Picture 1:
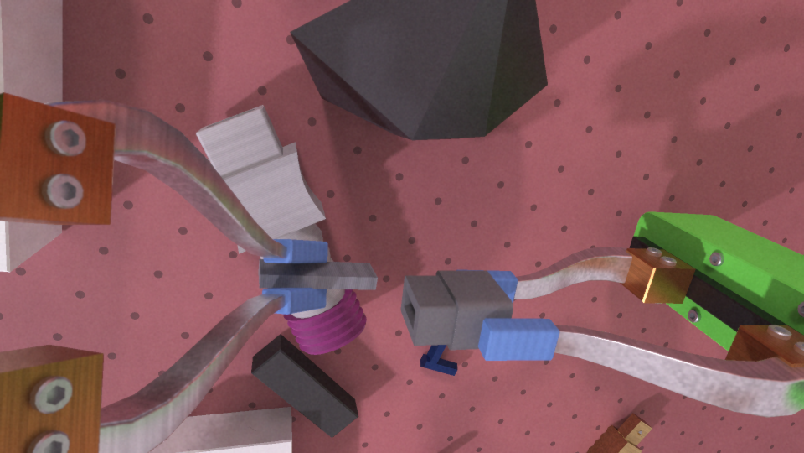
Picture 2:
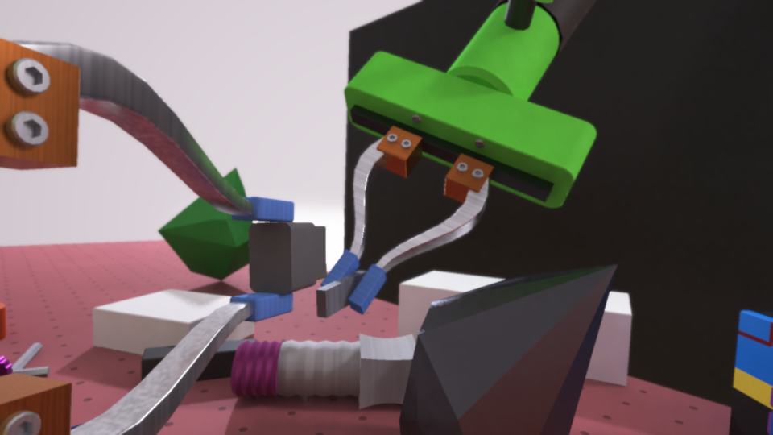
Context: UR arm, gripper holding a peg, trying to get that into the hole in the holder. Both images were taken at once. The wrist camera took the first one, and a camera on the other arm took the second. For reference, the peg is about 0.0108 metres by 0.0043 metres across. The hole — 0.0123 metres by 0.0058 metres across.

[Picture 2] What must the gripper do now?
Swing the peg's rear end 4° toward the bottom of the picture and 6° away from the viewer, pivoting on its tip. Move the peg 19.8 mm toward the top of the picture and 6.0 mm toward the viewer. Then push it straight in.
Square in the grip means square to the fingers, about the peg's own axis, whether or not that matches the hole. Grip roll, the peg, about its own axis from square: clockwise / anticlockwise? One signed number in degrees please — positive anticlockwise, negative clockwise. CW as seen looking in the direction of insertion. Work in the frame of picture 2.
-23
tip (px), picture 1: (372, 276)
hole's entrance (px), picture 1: (409, 309)
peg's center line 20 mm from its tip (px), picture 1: (310, 274)
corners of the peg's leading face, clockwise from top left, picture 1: (369, 262), (377, 277), (375, 289), (367, 274)
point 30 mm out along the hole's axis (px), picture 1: (301, 310)
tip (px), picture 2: (321, 303)
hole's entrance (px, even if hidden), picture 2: (311, 251)
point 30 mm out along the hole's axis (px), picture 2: (346, 245)
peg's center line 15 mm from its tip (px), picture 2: (340, 293)
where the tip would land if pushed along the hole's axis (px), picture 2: (311, 307)
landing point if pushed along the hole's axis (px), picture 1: (395, 276)
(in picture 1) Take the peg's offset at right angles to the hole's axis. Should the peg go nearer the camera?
Yes
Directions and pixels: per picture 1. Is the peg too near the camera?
No
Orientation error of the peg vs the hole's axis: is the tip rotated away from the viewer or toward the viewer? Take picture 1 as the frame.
away
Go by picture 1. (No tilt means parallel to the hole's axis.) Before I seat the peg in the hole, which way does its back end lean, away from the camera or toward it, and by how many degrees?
Toward the camera, by 7 degrees.
